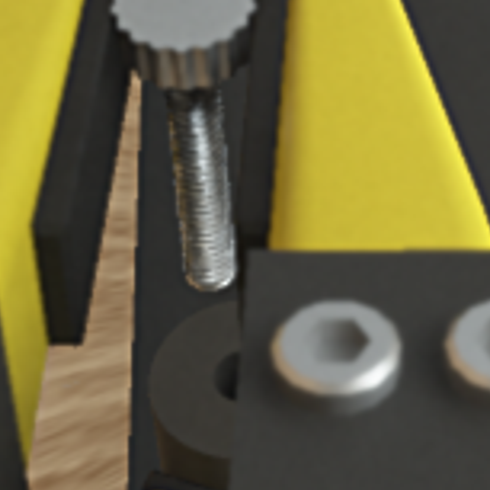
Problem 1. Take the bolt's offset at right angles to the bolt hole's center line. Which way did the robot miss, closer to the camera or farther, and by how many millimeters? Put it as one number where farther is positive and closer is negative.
-1.1 mm
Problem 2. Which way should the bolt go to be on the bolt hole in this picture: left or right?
right
